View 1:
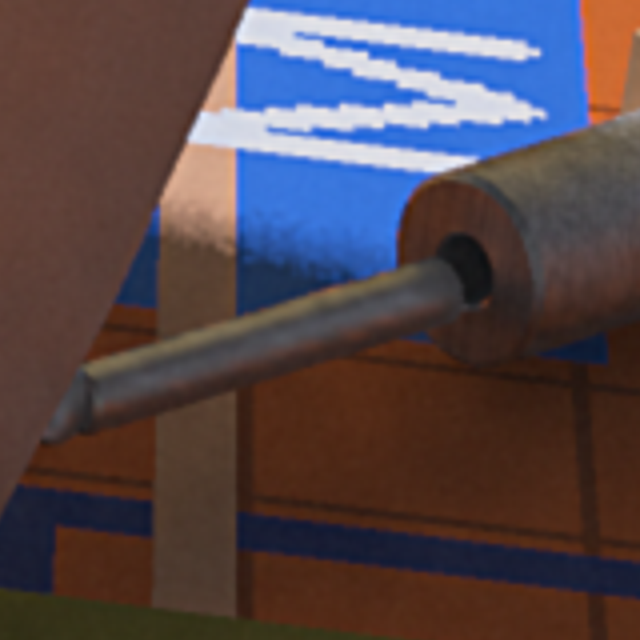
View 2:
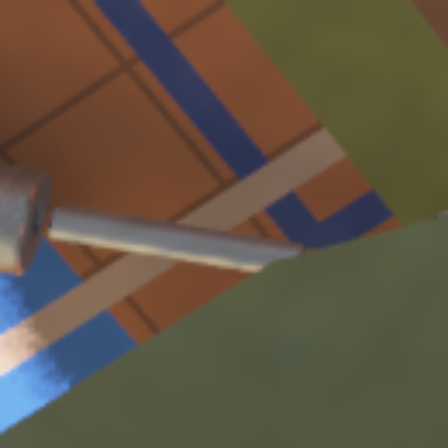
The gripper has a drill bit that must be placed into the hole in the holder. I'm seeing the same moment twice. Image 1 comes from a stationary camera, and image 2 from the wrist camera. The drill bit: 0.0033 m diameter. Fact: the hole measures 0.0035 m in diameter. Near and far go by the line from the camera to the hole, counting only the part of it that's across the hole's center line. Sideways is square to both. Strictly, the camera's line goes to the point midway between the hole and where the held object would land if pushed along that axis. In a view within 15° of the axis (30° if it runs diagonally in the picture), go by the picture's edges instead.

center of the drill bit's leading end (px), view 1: (442, 289)
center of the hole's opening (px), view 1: (464, 271)
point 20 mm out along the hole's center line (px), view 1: (172, 365)
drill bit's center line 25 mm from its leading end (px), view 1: (72, 404)
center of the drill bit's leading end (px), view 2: (52, 221)
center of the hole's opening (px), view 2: (36, 222)
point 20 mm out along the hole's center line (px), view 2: (238, 253)
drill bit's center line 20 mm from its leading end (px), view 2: (252, 253)
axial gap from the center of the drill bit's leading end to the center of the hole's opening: 1 mm
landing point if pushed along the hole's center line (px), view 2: (38, 218)
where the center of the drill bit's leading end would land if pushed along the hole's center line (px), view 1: (461, 283)
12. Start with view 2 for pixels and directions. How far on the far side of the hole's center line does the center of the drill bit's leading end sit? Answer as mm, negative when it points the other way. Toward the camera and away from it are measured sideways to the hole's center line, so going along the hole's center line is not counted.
+1
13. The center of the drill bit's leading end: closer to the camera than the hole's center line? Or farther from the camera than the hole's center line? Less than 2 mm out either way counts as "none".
none
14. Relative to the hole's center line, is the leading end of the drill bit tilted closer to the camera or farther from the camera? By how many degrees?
0°
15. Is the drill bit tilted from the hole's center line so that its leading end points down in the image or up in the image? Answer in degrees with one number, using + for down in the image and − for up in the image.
0
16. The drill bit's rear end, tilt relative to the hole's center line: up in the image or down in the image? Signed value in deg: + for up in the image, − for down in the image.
0
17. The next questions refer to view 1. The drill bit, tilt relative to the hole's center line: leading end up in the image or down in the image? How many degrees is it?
down, 1°
